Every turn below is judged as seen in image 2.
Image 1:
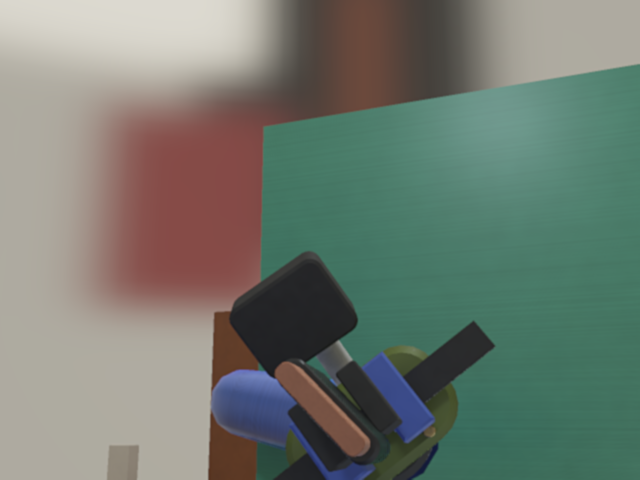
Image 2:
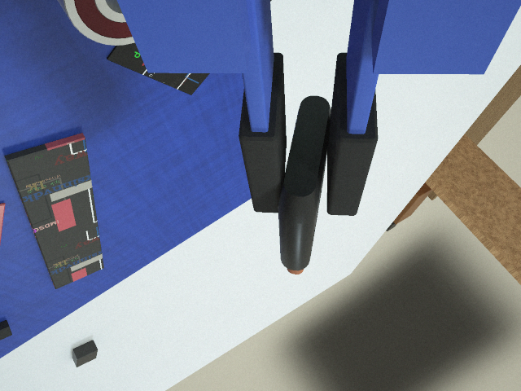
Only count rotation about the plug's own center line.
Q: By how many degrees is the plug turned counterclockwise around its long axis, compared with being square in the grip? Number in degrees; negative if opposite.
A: -8
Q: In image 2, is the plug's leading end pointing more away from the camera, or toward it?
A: away
